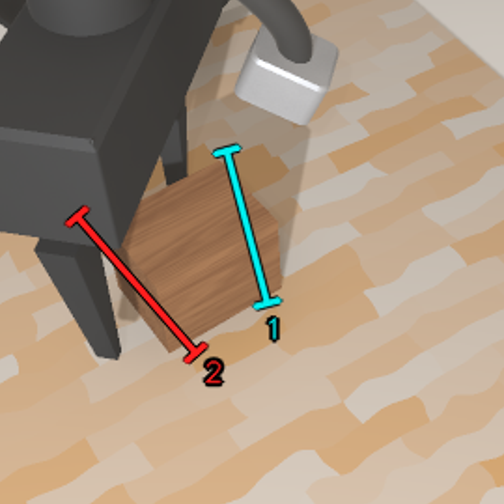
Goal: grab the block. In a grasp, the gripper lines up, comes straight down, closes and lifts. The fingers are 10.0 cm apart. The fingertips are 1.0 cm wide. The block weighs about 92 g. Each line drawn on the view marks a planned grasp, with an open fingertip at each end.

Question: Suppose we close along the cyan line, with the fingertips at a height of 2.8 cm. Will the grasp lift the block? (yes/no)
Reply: no
